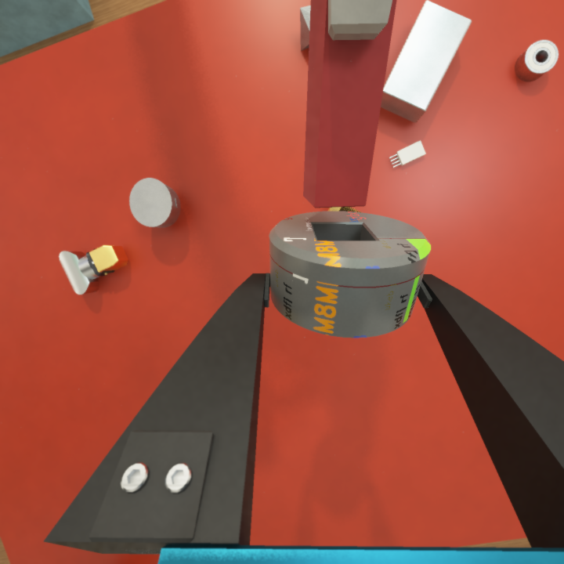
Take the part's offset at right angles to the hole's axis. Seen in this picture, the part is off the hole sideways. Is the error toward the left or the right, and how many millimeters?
Toward the left, 4.6 mm

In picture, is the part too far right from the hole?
No

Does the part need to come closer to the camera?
Yes.

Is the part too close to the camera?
No.

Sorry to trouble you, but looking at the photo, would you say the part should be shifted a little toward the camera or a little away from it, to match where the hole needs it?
toward
